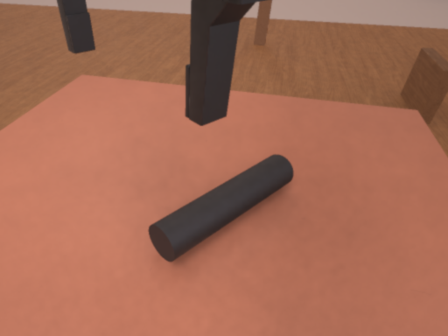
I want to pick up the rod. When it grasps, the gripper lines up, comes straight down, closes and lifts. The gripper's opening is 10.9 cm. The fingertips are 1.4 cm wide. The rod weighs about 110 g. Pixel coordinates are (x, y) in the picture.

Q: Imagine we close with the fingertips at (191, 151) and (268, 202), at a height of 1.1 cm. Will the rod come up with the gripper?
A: Yes.
